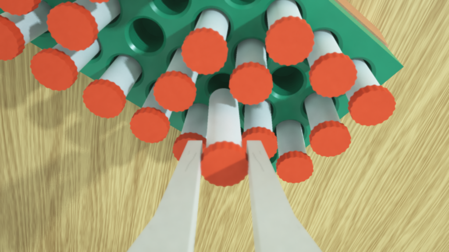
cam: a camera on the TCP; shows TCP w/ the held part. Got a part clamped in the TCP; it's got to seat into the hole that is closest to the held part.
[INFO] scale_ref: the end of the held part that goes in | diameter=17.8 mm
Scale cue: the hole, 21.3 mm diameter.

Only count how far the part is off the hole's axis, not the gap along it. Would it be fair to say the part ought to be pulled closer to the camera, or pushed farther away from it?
pulled
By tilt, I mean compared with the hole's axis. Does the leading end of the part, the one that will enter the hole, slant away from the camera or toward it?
away
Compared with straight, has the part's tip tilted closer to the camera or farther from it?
Farther from the camera.
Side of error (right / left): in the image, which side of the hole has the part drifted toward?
Right
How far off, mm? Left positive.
-1.1 mm
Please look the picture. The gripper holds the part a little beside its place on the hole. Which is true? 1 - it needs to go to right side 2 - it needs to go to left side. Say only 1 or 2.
2
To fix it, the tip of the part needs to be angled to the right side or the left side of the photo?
It needs to be angled to the right side.
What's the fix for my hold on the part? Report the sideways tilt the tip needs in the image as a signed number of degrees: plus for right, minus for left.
4°
